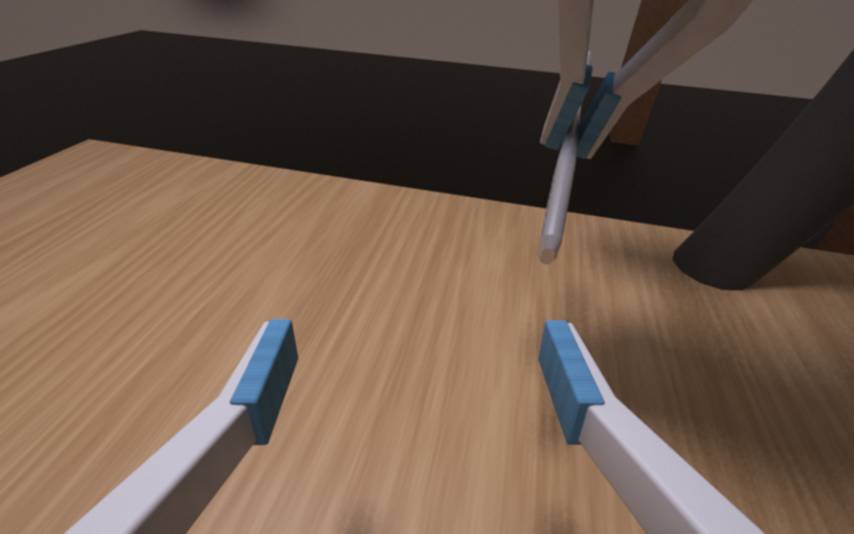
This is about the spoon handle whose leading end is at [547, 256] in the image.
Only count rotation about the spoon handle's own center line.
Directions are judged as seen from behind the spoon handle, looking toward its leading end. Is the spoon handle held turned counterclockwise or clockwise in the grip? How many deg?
clockwise, 10°

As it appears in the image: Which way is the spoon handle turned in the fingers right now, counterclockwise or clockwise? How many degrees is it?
counterclockwise, 10°

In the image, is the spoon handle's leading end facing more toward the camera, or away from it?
toward

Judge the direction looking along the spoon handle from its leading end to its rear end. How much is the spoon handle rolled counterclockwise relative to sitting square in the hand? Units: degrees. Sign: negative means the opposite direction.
10

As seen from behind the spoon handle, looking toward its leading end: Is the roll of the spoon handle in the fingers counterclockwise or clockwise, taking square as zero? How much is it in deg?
clockwise, 10°
